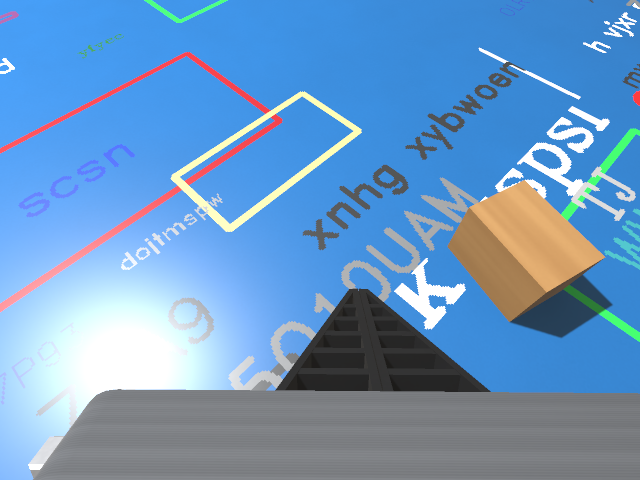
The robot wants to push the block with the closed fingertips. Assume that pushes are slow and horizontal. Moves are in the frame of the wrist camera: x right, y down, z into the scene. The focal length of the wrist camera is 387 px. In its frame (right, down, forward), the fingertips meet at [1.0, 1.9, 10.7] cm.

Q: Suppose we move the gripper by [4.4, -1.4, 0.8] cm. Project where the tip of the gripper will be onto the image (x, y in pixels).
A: [502, 256]

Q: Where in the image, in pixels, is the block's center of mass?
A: [516, 251]

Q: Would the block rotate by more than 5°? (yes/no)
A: no
